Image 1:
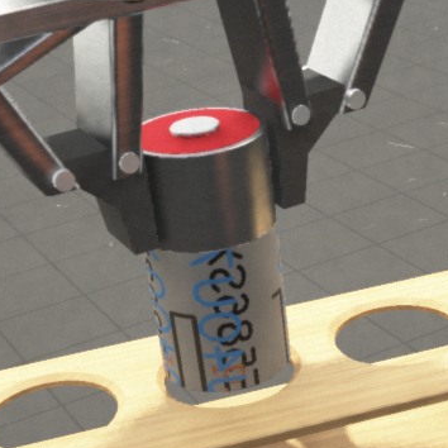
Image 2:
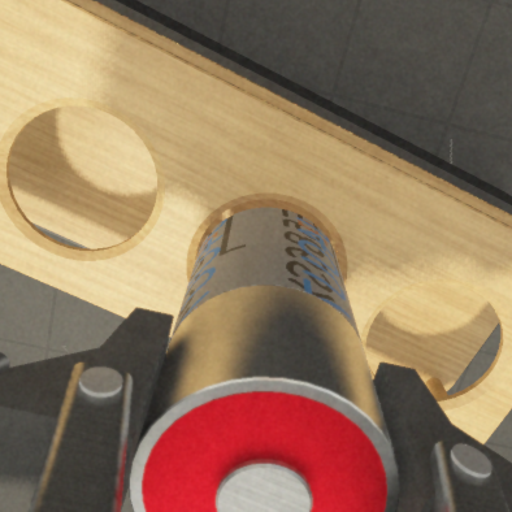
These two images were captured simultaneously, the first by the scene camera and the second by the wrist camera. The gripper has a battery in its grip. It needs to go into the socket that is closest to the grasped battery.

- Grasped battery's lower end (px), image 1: (227, 360)
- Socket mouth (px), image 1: (228, 368)
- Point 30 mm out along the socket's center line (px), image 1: (213, 263)
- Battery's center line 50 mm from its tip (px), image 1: (201, 175)
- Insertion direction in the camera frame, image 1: [0.10, 0.83, 0.55]
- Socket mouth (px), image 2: (266, 269)
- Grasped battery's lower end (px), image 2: (266, 274)
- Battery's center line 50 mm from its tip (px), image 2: (264, 430)
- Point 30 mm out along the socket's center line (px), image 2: (266, 341)
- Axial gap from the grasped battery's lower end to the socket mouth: 2.5 mm
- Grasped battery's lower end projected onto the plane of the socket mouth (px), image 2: (266, 270)
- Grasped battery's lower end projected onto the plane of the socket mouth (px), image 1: (228, 368)

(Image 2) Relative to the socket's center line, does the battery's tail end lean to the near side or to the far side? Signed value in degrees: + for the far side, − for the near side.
0
